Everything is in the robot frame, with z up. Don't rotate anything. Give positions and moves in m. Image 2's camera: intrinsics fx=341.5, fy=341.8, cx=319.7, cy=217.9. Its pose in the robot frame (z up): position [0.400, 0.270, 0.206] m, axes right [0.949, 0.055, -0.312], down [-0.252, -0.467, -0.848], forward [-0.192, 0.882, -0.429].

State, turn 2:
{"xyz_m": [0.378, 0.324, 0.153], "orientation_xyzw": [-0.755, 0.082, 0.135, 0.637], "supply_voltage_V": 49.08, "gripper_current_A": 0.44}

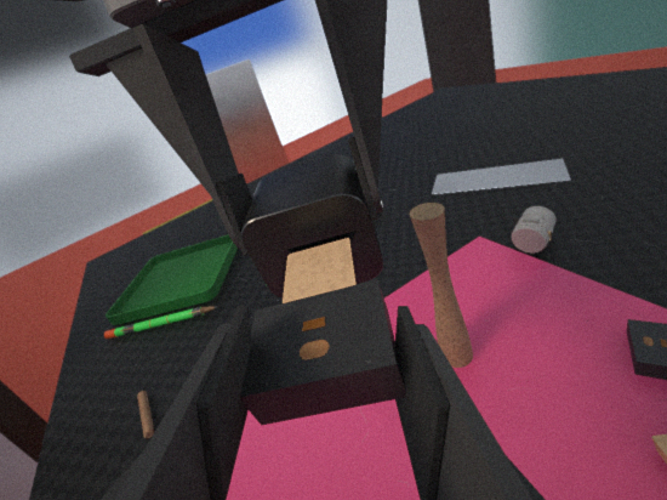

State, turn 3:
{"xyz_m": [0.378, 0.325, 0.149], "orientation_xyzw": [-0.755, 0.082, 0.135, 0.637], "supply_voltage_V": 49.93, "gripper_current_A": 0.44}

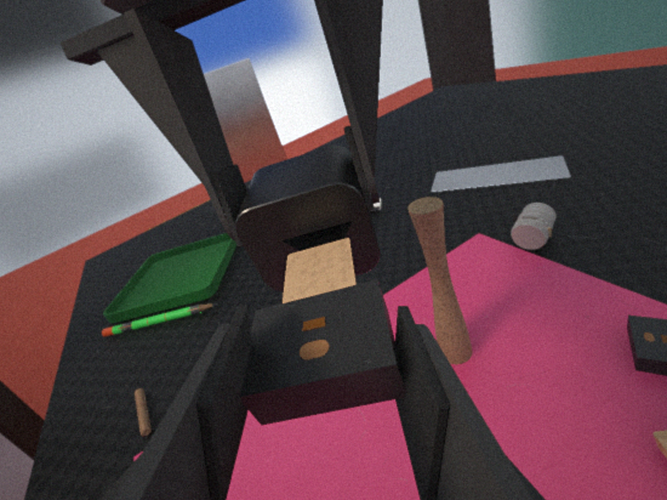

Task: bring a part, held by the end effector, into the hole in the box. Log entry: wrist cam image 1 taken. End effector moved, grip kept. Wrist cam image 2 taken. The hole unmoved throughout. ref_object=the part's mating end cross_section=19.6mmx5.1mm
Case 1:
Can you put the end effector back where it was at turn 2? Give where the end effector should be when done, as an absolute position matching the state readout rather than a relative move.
[0.378, 0.324, 0.153]
